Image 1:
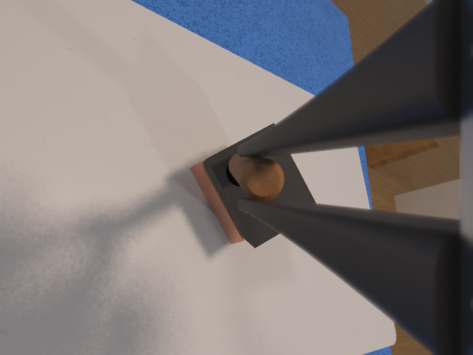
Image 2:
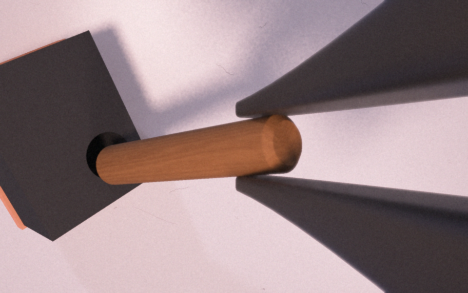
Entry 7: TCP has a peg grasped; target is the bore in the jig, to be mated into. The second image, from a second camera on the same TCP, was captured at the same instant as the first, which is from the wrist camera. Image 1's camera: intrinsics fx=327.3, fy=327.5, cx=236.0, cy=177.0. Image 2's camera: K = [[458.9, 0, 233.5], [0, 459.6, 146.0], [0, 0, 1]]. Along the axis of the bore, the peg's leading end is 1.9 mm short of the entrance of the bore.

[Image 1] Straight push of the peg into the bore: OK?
No. Tilt the peg's tail end 5° to the right and 7° toward the top of the picture, pivoting on its tip. Move the peg 3.8 mm toward the bottom of the picture. Then guide it straight in.
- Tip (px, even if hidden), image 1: x=240, y=165
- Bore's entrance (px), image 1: x=240, y=171
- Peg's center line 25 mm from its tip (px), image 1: x=244, y=168
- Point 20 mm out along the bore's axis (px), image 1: x=246, y=170
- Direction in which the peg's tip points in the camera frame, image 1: [-0.08, -0.09, 0.99]
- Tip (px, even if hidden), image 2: x=112, y=165
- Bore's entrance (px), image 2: x=109, y=155
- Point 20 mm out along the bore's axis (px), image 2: x=131, y=157
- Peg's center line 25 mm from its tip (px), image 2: x=146, y=160
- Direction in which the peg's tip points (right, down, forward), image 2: [-0.69, 0.09, 0.72]
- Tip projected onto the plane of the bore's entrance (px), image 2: x=110, y=164
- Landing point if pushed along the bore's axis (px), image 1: x=240, y=165
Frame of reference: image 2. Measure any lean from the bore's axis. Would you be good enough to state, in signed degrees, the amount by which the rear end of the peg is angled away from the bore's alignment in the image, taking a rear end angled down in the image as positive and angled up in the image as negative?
-7°
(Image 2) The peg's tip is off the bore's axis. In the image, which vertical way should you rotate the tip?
Up
